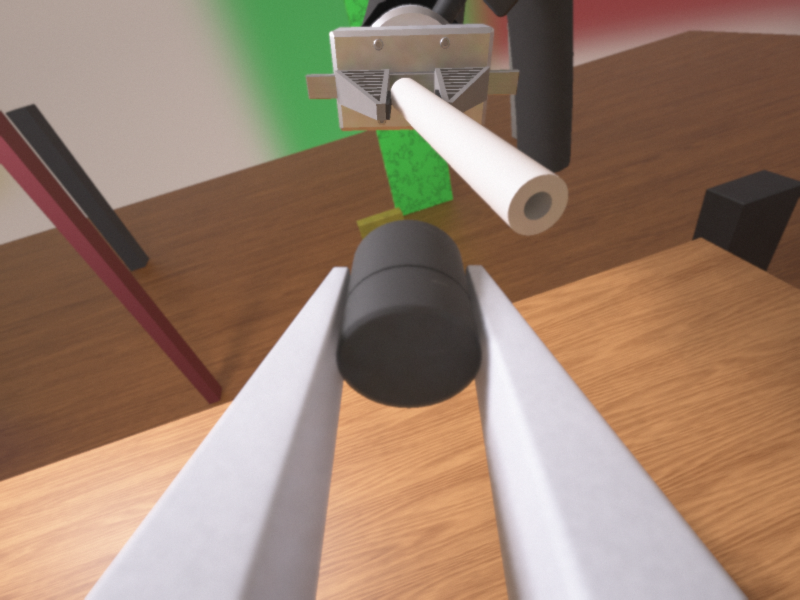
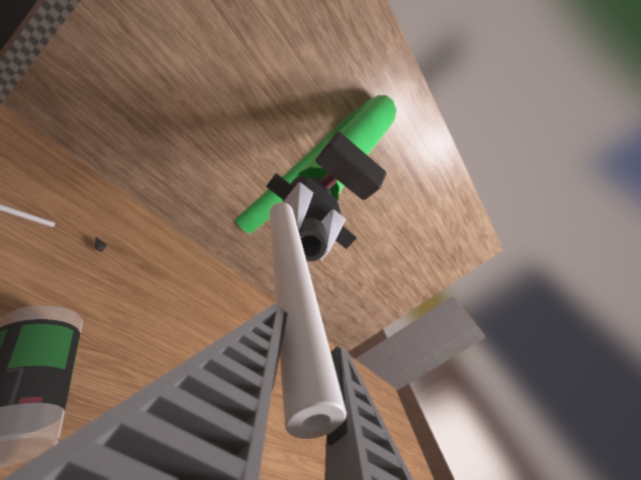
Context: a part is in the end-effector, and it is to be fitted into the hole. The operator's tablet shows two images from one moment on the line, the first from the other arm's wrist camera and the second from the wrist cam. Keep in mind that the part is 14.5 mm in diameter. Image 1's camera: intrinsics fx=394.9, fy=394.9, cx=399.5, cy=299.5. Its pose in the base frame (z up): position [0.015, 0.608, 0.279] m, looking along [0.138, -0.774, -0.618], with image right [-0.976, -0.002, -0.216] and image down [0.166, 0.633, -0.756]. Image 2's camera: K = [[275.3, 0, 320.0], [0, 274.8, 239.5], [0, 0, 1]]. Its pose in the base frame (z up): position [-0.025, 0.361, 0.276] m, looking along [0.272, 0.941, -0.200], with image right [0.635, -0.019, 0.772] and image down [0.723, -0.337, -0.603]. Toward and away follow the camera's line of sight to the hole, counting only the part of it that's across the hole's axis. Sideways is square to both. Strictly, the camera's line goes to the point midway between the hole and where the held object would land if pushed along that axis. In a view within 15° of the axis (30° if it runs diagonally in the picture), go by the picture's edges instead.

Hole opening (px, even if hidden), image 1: (407, 268)
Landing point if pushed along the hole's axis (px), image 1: (551, 227)

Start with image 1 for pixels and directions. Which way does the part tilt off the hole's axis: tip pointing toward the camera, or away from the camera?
Away
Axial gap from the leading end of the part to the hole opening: 10 mm

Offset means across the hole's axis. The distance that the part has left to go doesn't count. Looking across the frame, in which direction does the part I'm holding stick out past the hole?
To the right.
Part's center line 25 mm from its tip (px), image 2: (284, 231)
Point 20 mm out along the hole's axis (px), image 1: (407, 226)
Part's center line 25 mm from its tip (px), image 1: (492, 168)
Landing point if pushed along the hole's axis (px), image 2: (283, 209)
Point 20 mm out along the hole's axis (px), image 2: (308, 258)
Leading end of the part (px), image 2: (281, 213)
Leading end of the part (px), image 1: (537, 206)

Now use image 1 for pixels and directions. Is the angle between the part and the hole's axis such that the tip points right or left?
Right

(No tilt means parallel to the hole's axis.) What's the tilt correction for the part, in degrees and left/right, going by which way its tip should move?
13° left
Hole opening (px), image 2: (309, 246)
